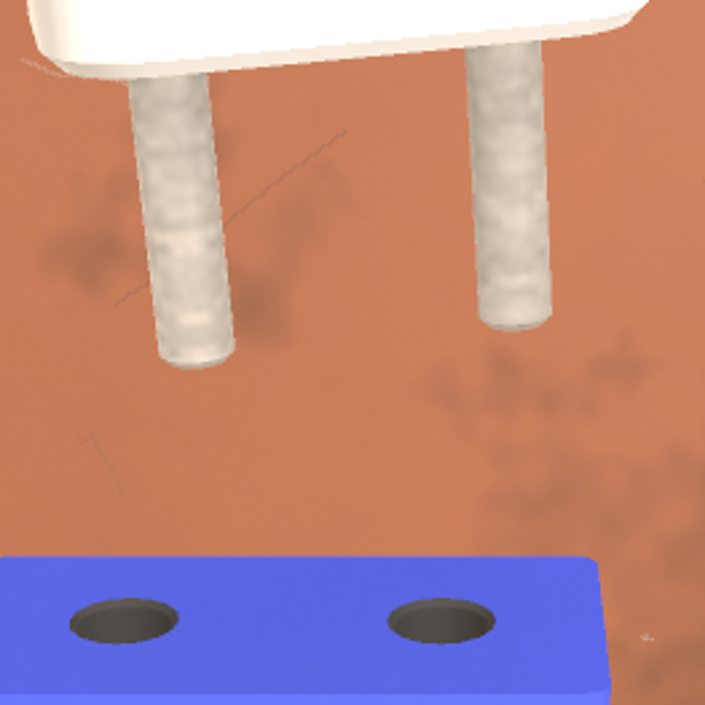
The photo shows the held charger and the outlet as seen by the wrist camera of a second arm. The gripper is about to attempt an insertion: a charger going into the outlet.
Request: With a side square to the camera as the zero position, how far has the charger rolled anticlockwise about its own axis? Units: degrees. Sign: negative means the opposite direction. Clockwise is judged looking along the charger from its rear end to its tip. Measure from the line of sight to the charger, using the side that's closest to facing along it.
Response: +9

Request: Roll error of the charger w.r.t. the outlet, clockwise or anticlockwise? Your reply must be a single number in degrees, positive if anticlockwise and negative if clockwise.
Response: +13

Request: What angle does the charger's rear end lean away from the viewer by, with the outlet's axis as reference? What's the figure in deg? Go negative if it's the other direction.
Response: +1

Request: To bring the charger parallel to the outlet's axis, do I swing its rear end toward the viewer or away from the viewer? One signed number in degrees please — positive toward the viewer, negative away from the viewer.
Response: +1

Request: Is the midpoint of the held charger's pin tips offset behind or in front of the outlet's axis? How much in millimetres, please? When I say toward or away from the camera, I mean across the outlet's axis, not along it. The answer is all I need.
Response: behind, 5.0 mm

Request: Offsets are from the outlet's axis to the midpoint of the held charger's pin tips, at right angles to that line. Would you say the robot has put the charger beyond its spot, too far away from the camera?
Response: Yes

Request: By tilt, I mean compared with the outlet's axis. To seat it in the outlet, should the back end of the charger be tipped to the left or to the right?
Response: right

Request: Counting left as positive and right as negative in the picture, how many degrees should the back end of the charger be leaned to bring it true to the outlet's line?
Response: -3°
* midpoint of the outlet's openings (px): (282, 620)
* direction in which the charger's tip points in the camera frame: [0.05, 0.89, 0.45]
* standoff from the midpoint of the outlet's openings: 15.7 mm
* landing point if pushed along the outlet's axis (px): (364, 584)
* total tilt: 3 degrees
